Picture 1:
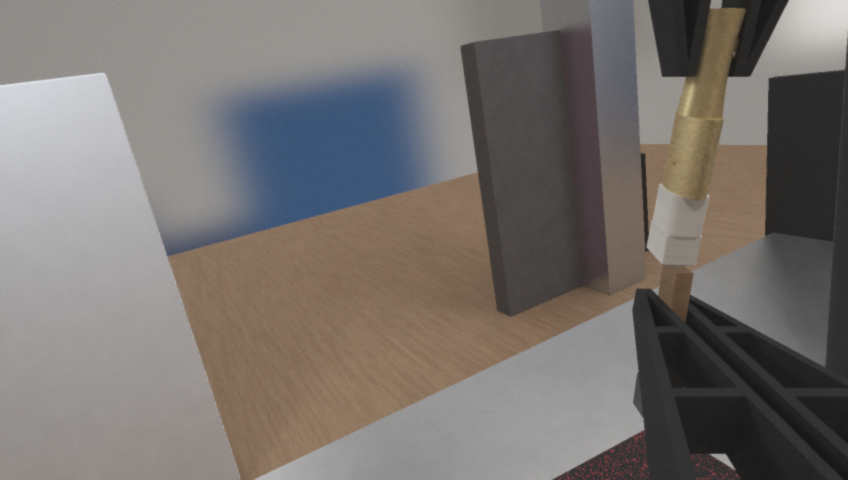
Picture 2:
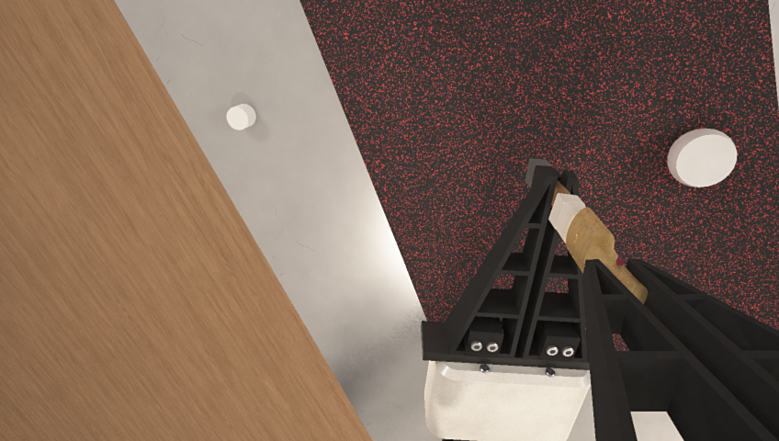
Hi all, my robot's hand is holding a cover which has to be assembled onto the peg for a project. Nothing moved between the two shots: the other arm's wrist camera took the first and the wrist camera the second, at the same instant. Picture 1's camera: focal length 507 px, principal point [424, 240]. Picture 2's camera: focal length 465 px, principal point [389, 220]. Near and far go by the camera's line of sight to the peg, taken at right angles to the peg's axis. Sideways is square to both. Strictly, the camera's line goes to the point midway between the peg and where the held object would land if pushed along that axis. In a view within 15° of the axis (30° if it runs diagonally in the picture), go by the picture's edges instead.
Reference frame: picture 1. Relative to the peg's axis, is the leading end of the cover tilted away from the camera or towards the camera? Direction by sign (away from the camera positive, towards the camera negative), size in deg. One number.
3
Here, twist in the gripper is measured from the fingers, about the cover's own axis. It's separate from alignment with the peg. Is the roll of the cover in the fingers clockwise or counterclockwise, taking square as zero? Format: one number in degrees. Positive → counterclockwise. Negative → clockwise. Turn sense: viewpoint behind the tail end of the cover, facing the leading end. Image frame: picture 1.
-9
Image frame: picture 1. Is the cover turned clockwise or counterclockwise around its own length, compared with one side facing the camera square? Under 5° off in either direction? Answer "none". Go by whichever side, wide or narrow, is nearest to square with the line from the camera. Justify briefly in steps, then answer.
Across its leading end, its midline runs from [653, 256] to [686, 257]
Square to the camera, that would run from [652, 253] to [687, 259]
So it's rolled about 23° counterclockwise
So: counterclockwise
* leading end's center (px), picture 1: [669, 256]
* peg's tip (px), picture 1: [677, 267]
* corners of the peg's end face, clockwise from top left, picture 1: [662, 262], [678, 262], [693, 273], [676, 273]
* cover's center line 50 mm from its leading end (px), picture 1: [710, 55]
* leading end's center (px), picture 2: [562, 207]
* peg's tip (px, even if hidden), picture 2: [566, 205]
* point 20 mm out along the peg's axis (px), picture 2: [584, 226]
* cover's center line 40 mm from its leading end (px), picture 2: [603, 262]
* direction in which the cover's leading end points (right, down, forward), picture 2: [0.00, -0.47, 0.88]
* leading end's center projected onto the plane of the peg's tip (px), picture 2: [560, 204]
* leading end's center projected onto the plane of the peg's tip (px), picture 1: [668, 267]
